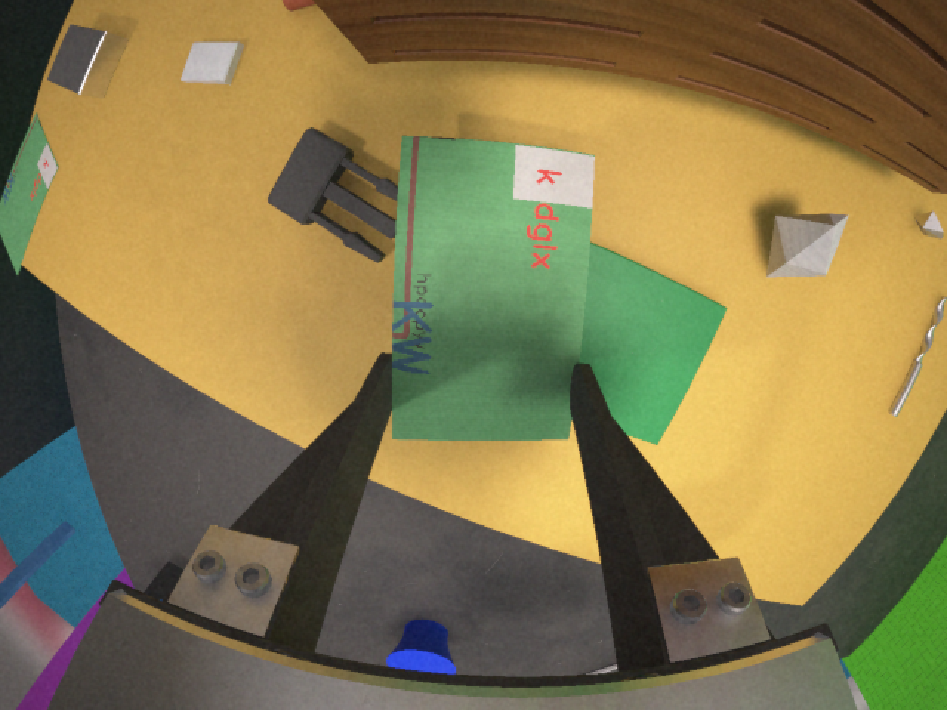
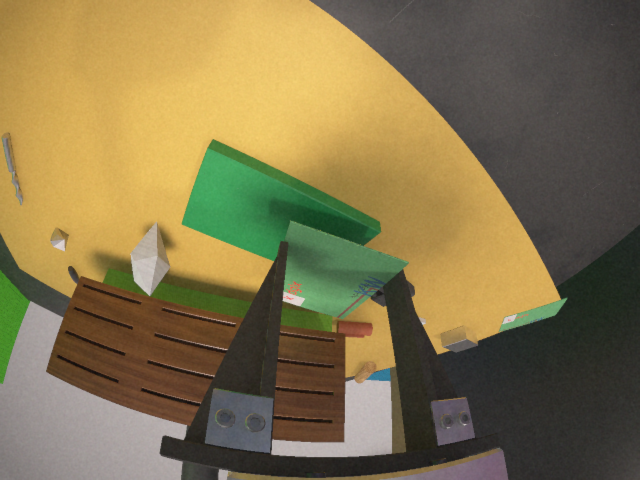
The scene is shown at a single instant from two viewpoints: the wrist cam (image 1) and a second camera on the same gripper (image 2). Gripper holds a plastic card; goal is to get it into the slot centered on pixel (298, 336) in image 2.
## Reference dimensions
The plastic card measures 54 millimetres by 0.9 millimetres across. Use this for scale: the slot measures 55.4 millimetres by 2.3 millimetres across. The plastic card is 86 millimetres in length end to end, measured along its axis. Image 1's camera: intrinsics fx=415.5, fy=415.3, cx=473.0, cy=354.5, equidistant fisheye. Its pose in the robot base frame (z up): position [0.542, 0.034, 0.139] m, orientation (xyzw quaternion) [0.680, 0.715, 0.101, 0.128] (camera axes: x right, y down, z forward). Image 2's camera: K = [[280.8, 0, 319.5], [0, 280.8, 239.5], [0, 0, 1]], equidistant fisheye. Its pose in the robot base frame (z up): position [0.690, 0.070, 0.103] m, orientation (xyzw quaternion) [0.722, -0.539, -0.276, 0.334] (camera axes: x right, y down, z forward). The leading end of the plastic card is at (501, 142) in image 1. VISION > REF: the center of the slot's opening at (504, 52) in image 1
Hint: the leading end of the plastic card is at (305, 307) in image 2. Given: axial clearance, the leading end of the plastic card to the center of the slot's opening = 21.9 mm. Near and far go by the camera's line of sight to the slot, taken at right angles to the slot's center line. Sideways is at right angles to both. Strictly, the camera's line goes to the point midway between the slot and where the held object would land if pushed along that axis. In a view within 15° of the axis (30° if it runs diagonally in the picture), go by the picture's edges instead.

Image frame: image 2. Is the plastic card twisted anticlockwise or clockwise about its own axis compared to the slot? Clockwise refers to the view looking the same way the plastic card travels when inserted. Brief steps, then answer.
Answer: Across its tip, its midline runs from (269, 295) to (340, 318)
Matched to the slot, that would run from (268, 301) to (341, 313)
So it's rolled about 9° clockwise
Answer: Clockwise

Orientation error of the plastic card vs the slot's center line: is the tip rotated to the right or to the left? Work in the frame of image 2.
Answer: Left

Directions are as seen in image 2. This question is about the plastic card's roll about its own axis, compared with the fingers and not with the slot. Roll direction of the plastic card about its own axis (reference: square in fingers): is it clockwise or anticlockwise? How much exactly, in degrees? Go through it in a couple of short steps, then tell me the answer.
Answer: Across its tip, its midline runs from (269, 295) to (340, 318)
Square in the fingers, that would run from (268, 301) to (341, 313)
So it's rolled about 9° clockwise
Answer: Clockwise, 9°

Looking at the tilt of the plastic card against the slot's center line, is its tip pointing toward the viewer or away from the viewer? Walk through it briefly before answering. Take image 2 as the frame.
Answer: Tip at (305, 307)
50 mm back along its center line: (327, 278)
If it were straight, that would be at (326, 270)
The difference has a component of 6.3 px toward the viewer
At about 1.57 px/mm, that's 6.3 / 1.57 = 4.0 mm
Its rear end leans asin(4.0 / 50) = 5° that way, so its tip points away from the viewer
Answer: Away

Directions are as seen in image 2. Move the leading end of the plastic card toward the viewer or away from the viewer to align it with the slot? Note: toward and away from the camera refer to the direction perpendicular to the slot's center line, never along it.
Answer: Toward

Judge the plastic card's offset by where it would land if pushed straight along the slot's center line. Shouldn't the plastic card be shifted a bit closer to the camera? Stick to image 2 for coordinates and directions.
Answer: Yes
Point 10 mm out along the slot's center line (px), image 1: (503, 87)
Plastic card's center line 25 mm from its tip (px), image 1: (496, 230)
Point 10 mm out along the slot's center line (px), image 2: (300, 331)
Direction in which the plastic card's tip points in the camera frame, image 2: [-0.27, 0.52, 0.81]
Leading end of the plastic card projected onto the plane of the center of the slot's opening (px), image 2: (299, 319)
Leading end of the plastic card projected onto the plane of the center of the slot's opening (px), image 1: (504, 69)

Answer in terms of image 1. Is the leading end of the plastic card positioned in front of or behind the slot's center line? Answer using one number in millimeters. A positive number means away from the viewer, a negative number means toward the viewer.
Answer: +13.4

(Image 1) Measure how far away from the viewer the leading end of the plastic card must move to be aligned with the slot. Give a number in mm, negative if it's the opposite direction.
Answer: -13.4
